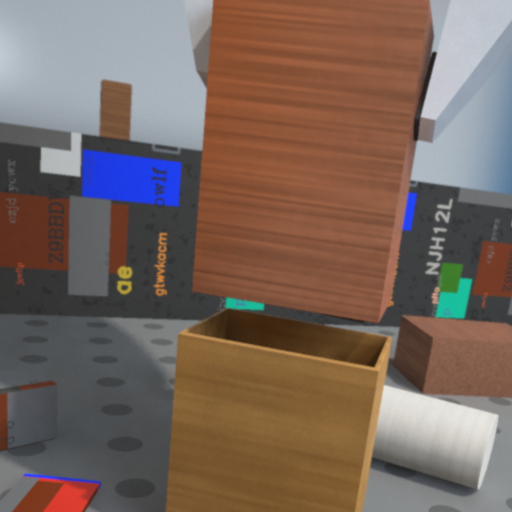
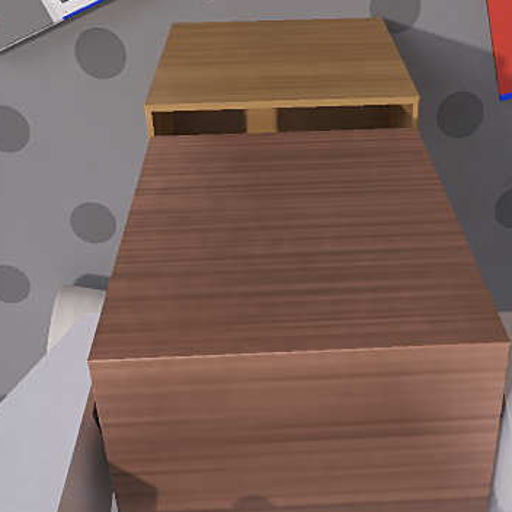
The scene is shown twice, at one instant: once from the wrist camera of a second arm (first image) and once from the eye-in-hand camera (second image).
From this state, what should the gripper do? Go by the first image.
It's lined up and straight, so push it straight in.
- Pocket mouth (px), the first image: (293, 334)
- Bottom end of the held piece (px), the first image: (297, 297)
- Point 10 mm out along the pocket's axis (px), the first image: (297, 299)
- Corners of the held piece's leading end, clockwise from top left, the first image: (192, 291), (233, 275), (390, 301), (378, 323)
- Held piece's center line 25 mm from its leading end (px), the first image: (309, 203)
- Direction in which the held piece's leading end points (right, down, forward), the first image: [-0.13, 0.95, 0.28]
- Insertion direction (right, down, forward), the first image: [-0.13, 0.95, 0.29]
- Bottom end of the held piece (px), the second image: (287, 212)
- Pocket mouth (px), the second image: (286, 190)
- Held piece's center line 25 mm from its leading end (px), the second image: (291, 277)
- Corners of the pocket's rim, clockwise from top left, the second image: (151, 111), (413, 103), (405, 259), (170, 268)
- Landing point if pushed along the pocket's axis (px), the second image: (286, 189)
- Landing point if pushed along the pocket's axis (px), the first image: (293, 334)
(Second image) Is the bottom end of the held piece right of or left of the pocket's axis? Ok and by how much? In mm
0.0 mm
